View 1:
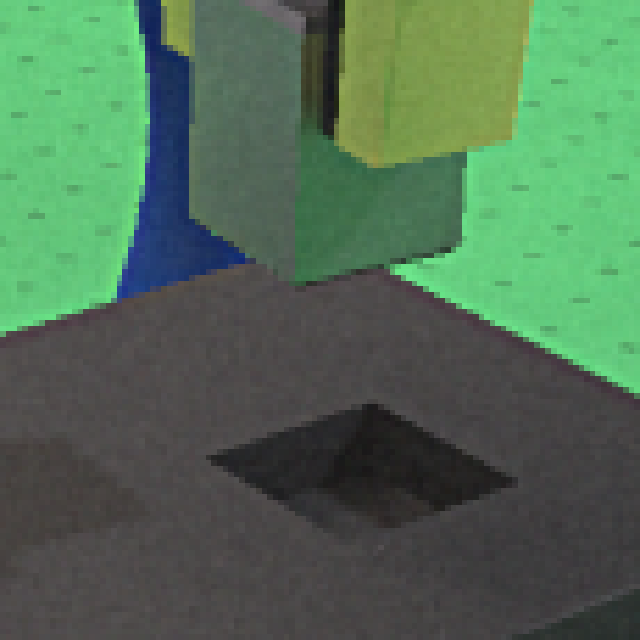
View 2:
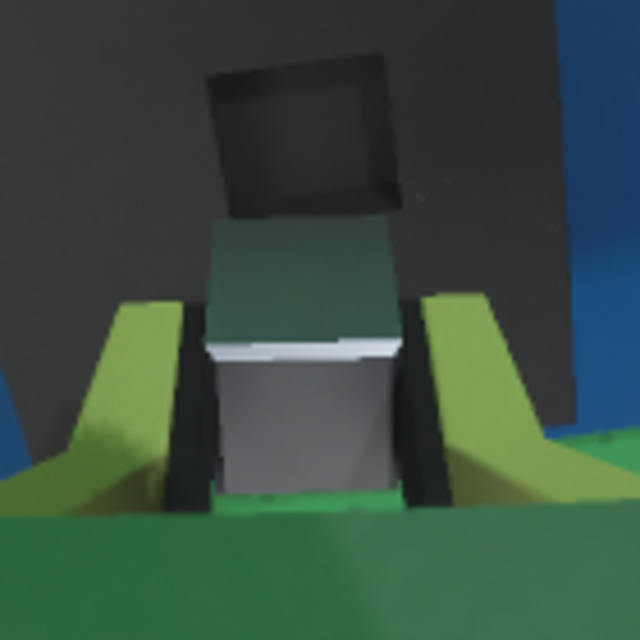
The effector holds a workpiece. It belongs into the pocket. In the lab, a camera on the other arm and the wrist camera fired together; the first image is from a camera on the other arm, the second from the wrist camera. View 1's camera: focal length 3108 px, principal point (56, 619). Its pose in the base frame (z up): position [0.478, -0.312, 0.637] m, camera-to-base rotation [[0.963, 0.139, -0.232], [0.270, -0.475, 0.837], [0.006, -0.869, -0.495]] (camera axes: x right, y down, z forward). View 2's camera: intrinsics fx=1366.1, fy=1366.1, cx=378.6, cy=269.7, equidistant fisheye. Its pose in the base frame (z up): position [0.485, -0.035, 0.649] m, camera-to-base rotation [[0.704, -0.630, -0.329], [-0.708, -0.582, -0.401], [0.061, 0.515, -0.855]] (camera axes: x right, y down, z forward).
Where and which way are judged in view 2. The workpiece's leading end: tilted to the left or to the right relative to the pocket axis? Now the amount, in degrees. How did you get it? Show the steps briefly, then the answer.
Leading end at (301, 284)
20 mm back along its center line: (305, 414)
If it were straight, that would be at (304, 411)
The difference has a component of 0.5 px to the right
At about 12.08 px/mm, that's 0.5 / 12.08 = 0.0 mm
Its tail end leans asin(0.0 / 20) = 0° that way
Answer: 0°
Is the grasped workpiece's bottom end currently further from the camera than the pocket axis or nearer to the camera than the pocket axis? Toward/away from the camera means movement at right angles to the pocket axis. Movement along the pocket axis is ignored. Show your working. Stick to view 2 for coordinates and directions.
View 2: leading end at (301, 284), pocket at (306, 144)
View 1: leading end at (323, 240), pocket at (361, 470)
Let g be the gap along the axis, d the offset away from view 2's camera, and s the offset to the right in view 2
s ≈ -0.9 mm
In view 2 it looks 13.2 mm out along the axis: 0.43 g + 0.9 d + 0.01 s = 13.2
In view 1 it looks 18.1 mm out along the axis: 0.89 g - 0.26 d - 0.37 s = 18.1
Solving: g = 21.3 mm, d = 4.5 mm
Answer: further
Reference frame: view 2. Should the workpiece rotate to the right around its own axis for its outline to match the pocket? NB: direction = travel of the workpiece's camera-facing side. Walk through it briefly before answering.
Across its leading end, its midline runs from (228, 286) to (374, 283)
Matched to the pocket, that would run from (229, 294) to (374, 275)
So it's rolled about 7° to the right
Answer: no
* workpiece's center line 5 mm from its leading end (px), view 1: (325, 182)
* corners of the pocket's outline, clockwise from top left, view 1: (203, 457), (372, 401), (521, 482), (348, 544)
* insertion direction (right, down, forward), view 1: [-0.01, 0.87, 0.50]
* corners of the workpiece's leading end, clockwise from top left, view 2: (224, 223), (375, 219), (374, 343), (231, 346)
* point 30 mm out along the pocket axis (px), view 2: (311, 293)
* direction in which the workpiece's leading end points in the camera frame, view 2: [-0.06, -0.53, 0.85]
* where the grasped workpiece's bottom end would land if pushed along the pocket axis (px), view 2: (299, 182)
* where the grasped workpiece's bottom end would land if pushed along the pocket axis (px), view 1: (311, 477)
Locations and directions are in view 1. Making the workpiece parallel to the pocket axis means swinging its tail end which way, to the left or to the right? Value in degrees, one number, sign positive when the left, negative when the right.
-1
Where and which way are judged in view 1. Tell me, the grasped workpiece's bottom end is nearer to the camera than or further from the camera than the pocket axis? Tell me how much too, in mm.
1.9 mm nearer
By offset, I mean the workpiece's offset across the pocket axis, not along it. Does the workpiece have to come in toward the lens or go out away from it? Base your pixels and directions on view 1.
out
